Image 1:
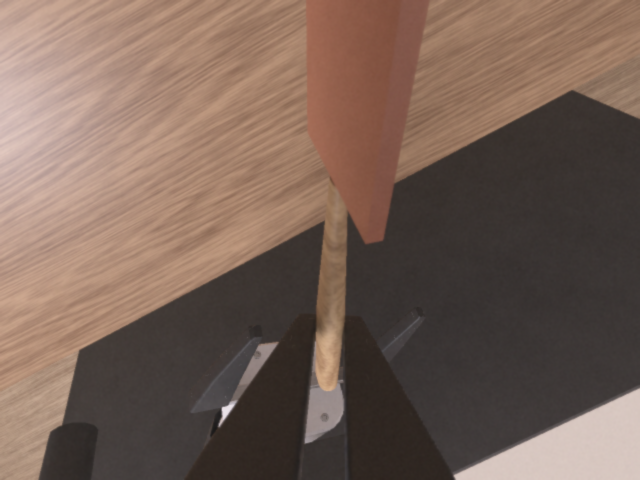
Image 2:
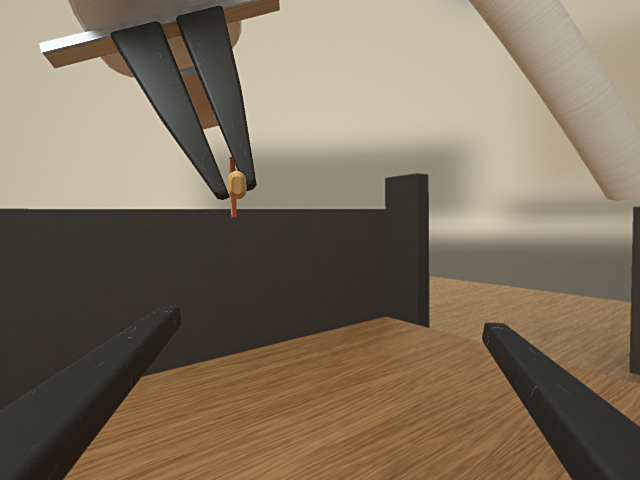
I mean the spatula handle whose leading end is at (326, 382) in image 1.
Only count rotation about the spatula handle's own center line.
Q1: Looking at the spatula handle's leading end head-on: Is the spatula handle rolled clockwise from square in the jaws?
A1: Yes
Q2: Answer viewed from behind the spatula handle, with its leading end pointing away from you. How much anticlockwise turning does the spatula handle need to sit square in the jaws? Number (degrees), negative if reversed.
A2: -19.3
